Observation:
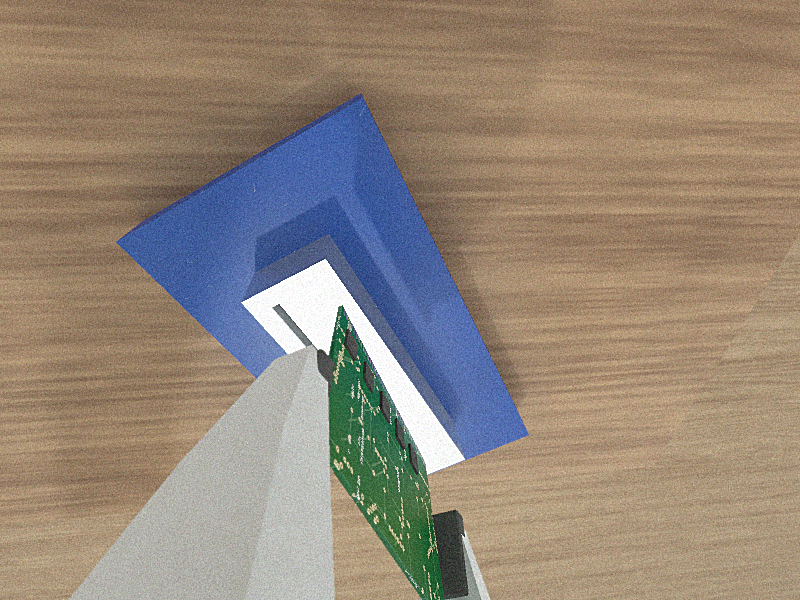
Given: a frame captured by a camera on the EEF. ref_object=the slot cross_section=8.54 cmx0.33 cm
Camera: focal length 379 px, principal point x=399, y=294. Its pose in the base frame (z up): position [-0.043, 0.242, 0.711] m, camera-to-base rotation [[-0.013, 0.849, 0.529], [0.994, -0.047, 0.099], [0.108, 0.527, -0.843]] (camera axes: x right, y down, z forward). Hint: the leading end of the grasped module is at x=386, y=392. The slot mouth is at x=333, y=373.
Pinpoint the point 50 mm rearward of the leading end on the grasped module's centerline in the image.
x=390, y=512
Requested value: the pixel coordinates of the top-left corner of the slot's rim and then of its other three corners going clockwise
x=272, y=308, x=279, y=305, x=380, y=423, x=374, y=426
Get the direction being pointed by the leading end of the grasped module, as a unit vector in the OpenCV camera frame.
[-0.05, -0.42, 0.90]
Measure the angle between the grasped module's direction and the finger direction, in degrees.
10°
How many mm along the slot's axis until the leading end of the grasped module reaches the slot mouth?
23.8 mm
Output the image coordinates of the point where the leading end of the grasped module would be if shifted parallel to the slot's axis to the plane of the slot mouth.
x=382, y=353
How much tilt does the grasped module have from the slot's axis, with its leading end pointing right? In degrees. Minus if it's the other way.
4
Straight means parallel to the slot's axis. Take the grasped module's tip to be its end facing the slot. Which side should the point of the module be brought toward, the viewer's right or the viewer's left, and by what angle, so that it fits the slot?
The viewer's left, 4°
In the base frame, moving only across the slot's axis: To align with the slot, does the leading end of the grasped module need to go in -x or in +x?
+x
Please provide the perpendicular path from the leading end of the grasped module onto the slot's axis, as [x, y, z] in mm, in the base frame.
[10.3, -22.7, 0.0]
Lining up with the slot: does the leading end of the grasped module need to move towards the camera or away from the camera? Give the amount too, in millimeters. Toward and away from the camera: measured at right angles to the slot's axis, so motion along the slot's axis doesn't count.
away, 11.0 mm
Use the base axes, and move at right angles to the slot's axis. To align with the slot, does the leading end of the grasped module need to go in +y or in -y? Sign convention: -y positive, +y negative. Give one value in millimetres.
22.7
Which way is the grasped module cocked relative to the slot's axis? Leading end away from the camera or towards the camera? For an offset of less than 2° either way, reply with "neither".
away
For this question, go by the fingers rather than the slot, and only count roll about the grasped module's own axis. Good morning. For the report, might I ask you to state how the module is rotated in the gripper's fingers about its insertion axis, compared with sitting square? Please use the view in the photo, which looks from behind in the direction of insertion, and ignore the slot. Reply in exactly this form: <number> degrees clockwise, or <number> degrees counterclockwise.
5 degrees clockwise
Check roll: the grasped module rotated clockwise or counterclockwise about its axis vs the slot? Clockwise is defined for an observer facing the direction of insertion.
clockwise
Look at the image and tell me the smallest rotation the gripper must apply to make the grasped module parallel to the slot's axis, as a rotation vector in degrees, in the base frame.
[-3, 7, 0]
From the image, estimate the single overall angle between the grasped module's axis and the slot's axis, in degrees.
8°
